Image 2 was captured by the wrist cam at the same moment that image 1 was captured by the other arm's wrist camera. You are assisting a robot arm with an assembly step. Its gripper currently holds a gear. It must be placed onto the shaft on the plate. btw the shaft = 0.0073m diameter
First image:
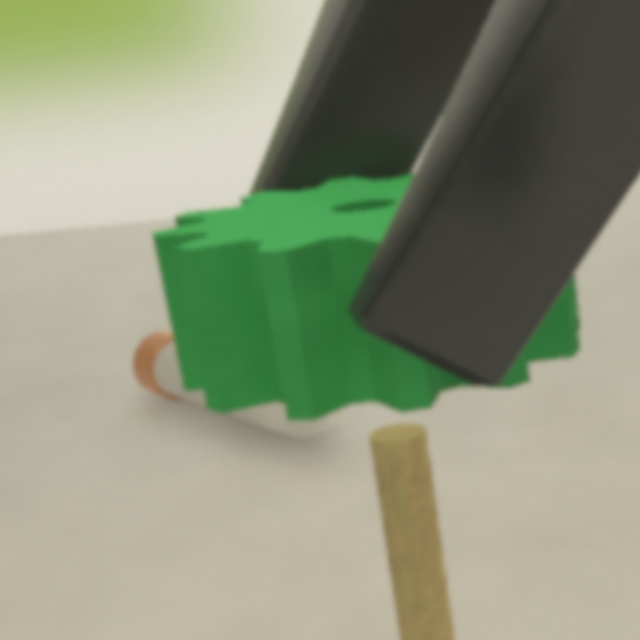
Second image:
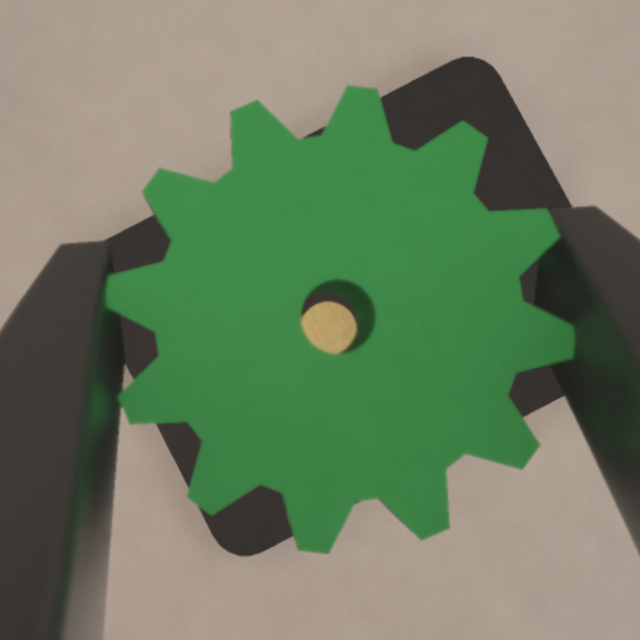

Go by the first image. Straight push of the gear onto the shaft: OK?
No. Move the gear 1.3 mm away from the camera. Then guide it straight on.
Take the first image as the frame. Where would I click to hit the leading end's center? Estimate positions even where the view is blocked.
[385, 356]
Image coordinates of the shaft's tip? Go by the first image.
[397, 432]
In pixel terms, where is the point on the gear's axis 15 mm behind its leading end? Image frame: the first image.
[368, 233]
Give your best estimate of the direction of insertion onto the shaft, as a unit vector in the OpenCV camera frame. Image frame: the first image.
[0.09, 0.92, 0.38]
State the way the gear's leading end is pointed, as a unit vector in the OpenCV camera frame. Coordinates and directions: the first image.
[0.09, 0.92, 0.38]
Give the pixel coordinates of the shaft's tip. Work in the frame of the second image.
[328, 330]
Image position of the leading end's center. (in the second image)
[324, 323]
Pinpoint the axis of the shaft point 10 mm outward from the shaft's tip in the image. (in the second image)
[335, 327]
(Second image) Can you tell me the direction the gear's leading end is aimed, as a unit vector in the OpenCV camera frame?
[0.04, 0.07, 1.00]
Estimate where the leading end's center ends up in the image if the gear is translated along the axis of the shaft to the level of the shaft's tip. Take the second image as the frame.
[318, 327]
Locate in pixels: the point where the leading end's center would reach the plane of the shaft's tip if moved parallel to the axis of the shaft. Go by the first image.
[397, 435]
